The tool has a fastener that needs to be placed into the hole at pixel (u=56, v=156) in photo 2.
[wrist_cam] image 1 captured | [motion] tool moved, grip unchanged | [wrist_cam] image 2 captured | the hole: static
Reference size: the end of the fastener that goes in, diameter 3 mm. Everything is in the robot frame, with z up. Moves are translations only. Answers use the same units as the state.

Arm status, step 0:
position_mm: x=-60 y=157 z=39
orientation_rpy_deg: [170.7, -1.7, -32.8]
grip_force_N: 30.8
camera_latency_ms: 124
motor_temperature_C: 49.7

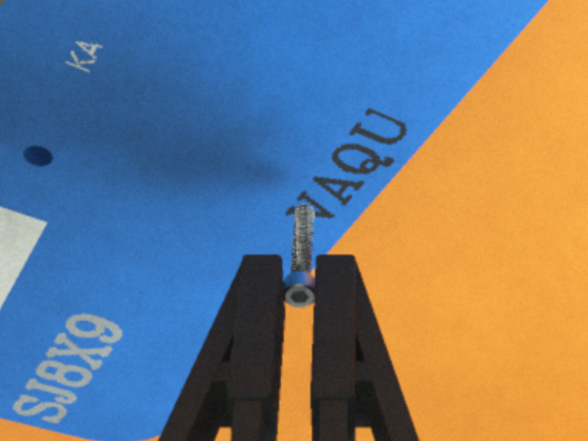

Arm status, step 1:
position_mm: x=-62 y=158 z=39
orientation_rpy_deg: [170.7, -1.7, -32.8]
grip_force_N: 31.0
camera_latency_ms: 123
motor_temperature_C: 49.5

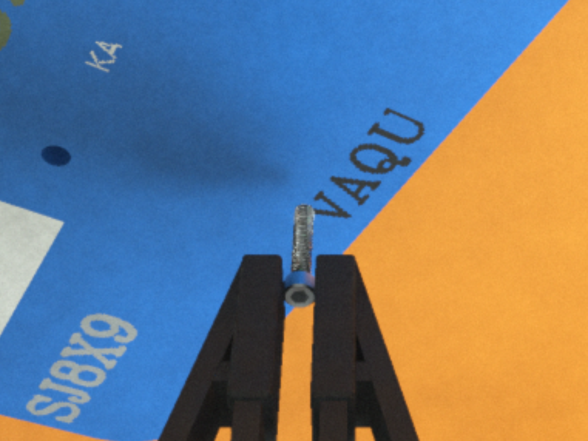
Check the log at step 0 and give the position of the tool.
x=-60 y=157 z=39
